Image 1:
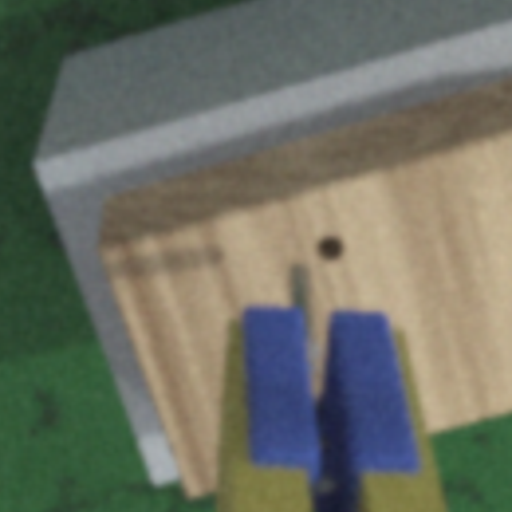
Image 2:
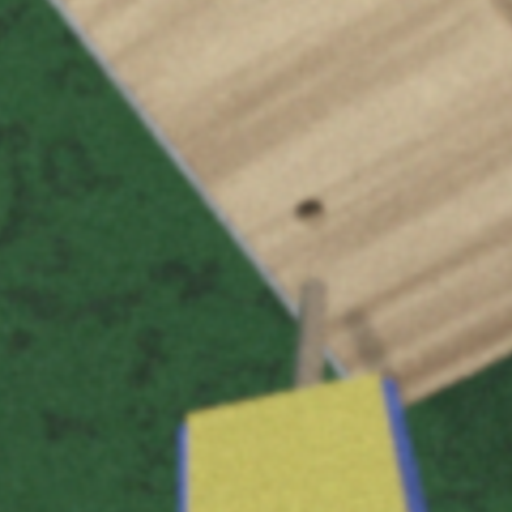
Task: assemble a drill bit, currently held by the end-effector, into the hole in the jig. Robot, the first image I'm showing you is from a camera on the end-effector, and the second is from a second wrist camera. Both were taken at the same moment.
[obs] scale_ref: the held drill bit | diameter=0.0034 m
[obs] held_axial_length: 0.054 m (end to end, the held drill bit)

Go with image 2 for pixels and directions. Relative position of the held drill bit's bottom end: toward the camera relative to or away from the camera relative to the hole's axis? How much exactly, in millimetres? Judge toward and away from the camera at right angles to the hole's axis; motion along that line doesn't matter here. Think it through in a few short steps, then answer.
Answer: Image 2: leading end at (314, 287), hole at (310, 213)
Image 1: leading end at (298, 273), hole at (330, 248)
Let g be the gap along the axis, d the offset away from image 2's camera, and s the offset to the right in image 2
s ≈ 1.1 mm
In image 2 it looks 9.1 mm out along the axis: 0.47 g + 0.88 d - 0.01 s = 9.1
In image 1 it looks 2.3 mm out along the axis: 0.41 g - 0.49 d + 0.77 s = 2.3
Solving: g = 9.7 mm, d = 5.2 mm
Final answer: 5.2 mm away
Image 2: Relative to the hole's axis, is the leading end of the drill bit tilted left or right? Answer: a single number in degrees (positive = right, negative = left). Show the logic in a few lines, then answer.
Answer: Leading end at (314, 287)
20 mm back along its center line: (307, 381)
If it were straight, that would be at (309, 376)
The difference has a component of 1.1 px left
At about 8.83 px/mm, that's 1.1 / 8.83 = 0.1 mm
Its rear end leans asin(0.1 / 20) = 0° that way
Final answer: 0
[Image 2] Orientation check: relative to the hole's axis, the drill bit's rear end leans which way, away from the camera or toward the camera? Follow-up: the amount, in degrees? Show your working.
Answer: Leading end at (314, 287)
20 mm back along its center line: (307, 381)
If it were straight, that would be at (309, 376)
The difference has a component of 5.4 px away from the camera
At about 7.36 px/mm, that's 5.4 / 7.36 = 0.7 mm
Its rear end leans asin(0.7 / 20) = 2° that way, so its leading end points toward the camera
Final answer: 2 deg away
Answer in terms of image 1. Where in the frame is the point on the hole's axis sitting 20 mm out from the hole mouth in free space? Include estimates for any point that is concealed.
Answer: (344, 310)
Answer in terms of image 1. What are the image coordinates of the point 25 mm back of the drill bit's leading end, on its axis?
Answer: (306, 356)
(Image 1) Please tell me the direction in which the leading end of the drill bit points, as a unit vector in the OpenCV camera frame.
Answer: [0.03, -0.33, 0.94]
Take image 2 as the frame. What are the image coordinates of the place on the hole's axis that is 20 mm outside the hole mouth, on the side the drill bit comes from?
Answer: (304, 292)
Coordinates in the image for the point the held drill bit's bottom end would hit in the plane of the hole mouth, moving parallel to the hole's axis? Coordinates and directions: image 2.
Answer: (316, 248)
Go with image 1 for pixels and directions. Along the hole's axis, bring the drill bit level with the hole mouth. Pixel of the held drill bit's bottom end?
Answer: (293, 244)
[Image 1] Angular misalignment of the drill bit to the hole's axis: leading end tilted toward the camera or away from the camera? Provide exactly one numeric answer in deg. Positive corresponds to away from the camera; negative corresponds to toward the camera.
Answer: 1
